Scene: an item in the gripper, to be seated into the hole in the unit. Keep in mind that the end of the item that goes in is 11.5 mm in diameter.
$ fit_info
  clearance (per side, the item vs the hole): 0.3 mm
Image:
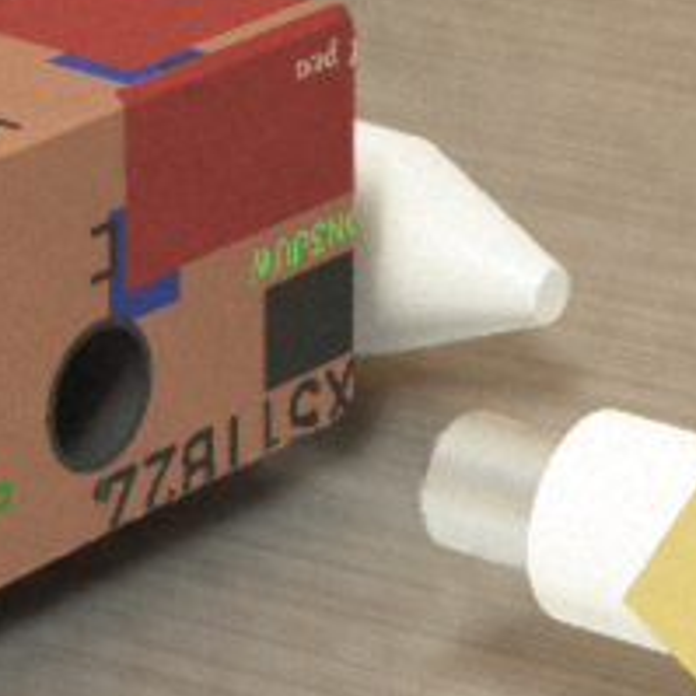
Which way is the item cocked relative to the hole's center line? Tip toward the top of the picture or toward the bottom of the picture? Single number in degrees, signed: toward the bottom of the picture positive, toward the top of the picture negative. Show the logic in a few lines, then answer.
Tip at [446, 473]
20 mm back along its center line: [650, 533]
If it were straight, that would be at [645, 537]
The difference has a component of 5.4 px toward the top of the picture
At about 12.53 px/mm, that's 5.4 / 12.53 = 0.4 mm
Its rear end leans asin(0.4 / 20) = 1° that way, so its tip points toward the bottom of the picture
Answer: +1
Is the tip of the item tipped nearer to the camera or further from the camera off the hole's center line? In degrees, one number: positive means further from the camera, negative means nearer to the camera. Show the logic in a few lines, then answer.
If it were straight, the item would be seen about 57° from end-on
It's seen about 59° from end-on
Its rear end leans 59 - 57 = 2° further from the camera, so its tip points nearer to the camera
Answer: -2
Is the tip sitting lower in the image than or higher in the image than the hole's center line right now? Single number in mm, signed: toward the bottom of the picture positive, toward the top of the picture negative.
-2.7
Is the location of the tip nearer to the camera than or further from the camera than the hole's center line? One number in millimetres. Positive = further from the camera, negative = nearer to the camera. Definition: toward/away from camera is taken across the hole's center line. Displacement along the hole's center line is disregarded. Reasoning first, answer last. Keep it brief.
Tip at [446, 473], hole at [99, 395]
Gap along the axis ≈ 33.8 mm
Pushed straight in, it lands at [135, 373]
Its miss has a component of 26.5 px further from the camera
Scale that way ≈ 6.99 px/mm
Offset = 26.5 / 6.99 = 3.8 mm
Answer: +3.8
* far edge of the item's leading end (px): [470, 481]
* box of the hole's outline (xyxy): [53, 326, 145, 463]
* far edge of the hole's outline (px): [140, 408]
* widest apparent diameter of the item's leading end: 97 px
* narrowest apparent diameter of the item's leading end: 51 px
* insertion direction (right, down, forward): [-0.78, -0.19, 0.60]
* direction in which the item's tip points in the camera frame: [-0.80, -0.18, 0.57]
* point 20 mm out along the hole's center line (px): [281, 454]
